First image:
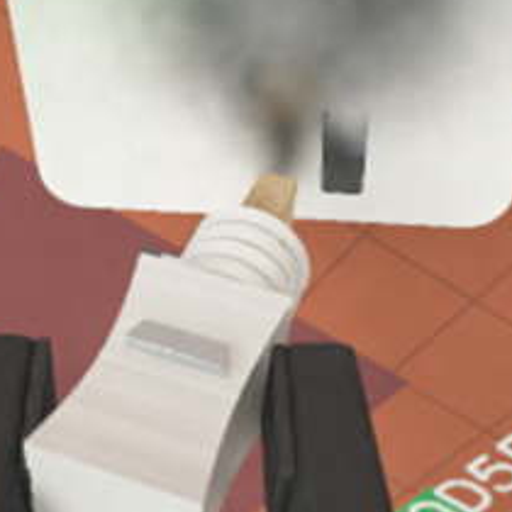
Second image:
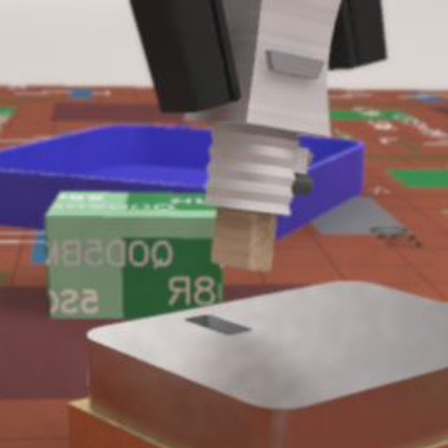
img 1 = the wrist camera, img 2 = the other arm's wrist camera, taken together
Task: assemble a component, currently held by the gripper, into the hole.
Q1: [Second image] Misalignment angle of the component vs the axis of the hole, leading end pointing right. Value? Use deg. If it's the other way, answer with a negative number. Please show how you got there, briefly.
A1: Leading end at (240, 266)
50 mm back along its center line: (267, 32)
If it were straight, that would be at (242, 28)
The difference has a component of 25.1 px right
At about 4.75 px/mm, that's 25.1 / 4.75 = 5.3 mm
Its rear end leans asin(5.3 / 50) = 6° that way, so its leading end points left
Answer: -6
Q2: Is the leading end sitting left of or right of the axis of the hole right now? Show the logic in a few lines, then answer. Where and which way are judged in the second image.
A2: Leading end at (240, 266), hole at (217, 324)
Gap along the axis ≈ 10.3 mm
Pushed straight in, it lands at (239, 312)
Its miss has a component of 21.6 px right
Scale that way ≈ 4.56 px/mm
Offset = 21.6 / 4.56 = 4.7 mm
Answer: Right
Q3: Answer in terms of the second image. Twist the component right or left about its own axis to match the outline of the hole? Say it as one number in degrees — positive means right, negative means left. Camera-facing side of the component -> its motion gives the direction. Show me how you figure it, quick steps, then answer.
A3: Across its leading end, its midline runs from (228, 265) to (252, 267)
Matched to the hole, that would run from (229, 265) to (250, 267)
So it's rolled about 7° left
Answer: 7
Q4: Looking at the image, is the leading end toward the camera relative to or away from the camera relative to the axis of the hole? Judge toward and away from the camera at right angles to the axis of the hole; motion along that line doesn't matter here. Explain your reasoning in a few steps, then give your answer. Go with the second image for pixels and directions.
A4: The second image: leading end at (240, 266), hole at (217, 324)
The first image: leading end at (274, 211), hole at (343, 153)
Let g be the gap along the axis, d the offset away from the second image's camera, and s the offset to the right in the second image
s ≈ 4.7 mm
In the second image it looks 12.7 mm out along the axis: 0.96 g + 0.27 d = 12.7
In the first image it looks -10.0 mm across the axis (right is positive): -0.59 d - 0.81 s = -10.0
Solving: g = 10.3 mm, d = 10.5 mm
Answer: Away
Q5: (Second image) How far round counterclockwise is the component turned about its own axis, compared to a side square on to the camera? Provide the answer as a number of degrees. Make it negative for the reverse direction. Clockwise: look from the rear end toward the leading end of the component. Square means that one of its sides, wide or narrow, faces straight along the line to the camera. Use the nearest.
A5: 34
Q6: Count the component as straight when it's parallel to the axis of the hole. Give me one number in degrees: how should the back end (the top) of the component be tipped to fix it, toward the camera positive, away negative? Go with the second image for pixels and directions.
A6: +10°
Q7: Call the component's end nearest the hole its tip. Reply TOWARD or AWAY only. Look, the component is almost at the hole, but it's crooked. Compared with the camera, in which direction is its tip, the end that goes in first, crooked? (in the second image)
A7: TOWARD
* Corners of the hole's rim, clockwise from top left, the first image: (323, 109), (369, 110), (363, 195), (320, 193)
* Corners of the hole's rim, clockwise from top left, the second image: (181, 319), (208, 314), (255, 330), (228, 335)
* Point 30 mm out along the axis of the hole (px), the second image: (218, 184)
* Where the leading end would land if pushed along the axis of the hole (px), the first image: (281, 176)
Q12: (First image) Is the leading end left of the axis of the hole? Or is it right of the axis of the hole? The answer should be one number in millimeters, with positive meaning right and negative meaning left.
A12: -9.7
